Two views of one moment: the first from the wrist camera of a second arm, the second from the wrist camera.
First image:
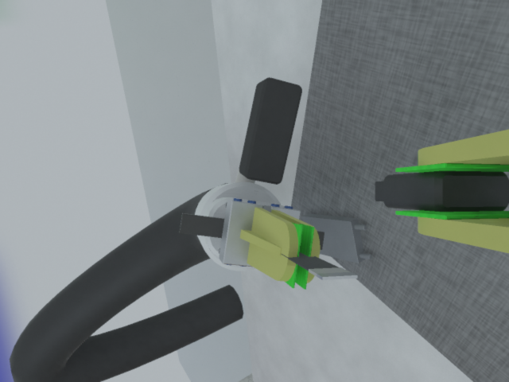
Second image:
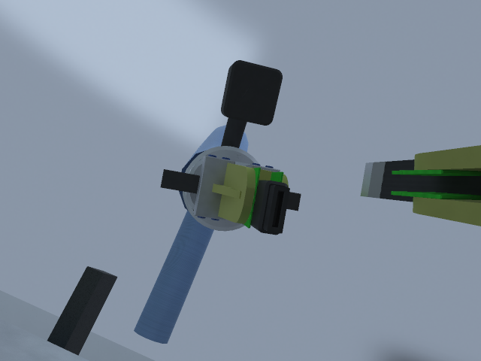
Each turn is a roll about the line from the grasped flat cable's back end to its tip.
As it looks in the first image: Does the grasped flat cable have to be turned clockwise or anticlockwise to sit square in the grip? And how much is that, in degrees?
8 degrees clockwise

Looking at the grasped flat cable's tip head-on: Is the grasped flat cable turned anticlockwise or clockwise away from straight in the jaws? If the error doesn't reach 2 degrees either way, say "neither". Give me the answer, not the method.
anticlockwise

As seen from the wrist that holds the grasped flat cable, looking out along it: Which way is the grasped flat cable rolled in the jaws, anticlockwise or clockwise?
clockwise

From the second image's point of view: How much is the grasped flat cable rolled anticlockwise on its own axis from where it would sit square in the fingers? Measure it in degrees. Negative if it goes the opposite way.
-8
